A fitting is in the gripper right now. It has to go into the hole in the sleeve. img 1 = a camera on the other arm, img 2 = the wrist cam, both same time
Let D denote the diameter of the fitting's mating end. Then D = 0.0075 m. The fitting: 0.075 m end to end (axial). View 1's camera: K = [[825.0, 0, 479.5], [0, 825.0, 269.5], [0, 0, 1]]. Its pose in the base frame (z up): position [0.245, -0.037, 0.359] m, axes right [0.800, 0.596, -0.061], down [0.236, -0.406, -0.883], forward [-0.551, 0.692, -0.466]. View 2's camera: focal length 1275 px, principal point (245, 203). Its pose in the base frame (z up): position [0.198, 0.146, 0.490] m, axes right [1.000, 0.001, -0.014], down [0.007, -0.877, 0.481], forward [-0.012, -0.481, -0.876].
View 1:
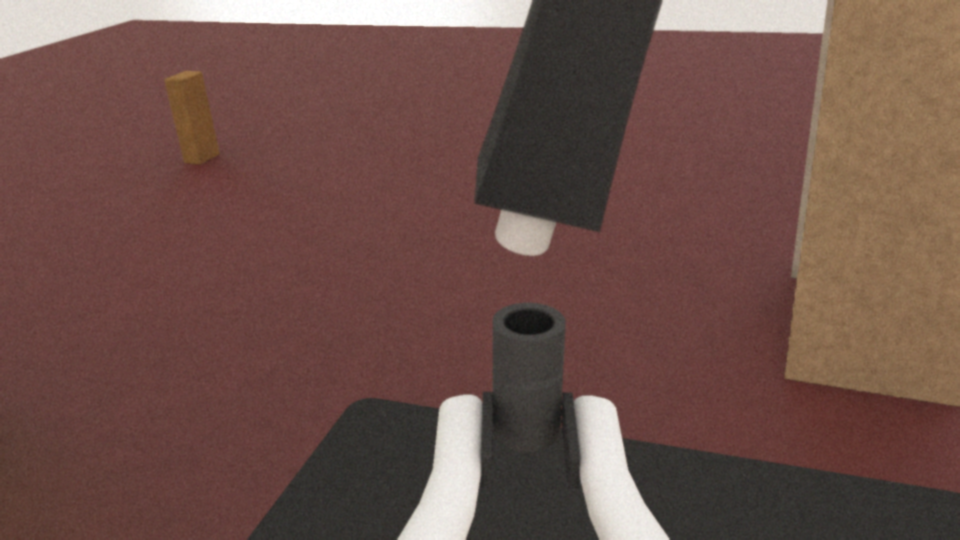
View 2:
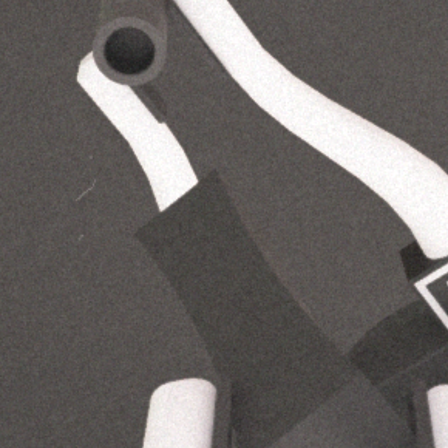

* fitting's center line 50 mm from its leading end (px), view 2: (277, 357)
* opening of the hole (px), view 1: (528, 321)
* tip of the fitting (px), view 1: (521, 241)
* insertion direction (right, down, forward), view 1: [0.01, 0.88, 0.47]
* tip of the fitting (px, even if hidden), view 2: (191, 216)
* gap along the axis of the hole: 26 mm
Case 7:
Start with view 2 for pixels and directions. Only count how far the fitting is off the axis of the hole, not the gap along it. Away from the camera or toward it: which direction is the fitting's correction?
Toward the camera.
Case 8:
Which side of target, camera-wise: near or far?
Far.
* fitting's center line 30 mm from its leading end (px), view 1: (586, 24)
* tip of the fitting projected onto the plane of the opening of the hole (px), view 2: (192, 149)
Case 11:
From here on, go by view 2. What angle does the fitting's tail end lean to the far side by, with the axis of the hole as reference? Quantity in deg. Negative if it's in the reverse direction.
-7.2
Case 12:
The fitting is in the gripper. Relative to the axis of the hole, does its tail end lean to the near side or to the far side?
near side
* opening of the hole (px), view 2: (129, 51)
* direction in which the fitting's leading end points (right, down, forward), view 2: [-0.26, -0.35, 0.90]
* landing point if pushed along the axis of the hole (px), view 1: (518, 395)
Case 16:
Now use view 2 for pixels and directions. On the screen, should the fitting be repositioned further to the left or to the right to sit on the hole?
It should be repositioned further to the left.
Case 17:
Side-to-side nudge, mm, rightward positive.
-12 mm
